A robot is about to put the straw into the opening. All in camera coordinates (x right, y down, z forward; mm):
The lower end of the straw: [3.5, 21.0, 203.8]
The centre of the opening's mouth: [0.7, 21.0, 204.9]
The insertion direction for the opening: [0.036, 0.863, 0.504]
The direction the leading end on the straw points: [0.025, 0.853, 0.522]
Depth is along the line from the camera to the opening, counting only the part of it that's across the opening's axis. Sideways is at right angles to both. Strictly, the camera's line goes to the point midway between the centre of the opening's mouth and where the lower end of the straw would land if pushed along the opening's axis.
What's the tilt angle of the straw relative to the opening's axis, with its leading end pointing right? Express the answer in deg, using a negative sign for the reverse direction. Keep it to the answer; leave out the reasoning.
-1
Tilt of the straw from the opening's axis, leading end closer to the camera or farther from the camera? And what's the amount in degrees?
farther, 1°
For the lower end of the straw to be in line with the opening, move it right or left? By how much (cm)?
left, 0.3 cm
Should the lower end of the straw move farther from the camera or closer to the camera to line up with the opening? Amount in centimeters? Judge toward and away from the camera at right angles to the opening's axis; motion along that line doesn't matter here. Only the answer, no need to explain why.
farther, 0.1 cm
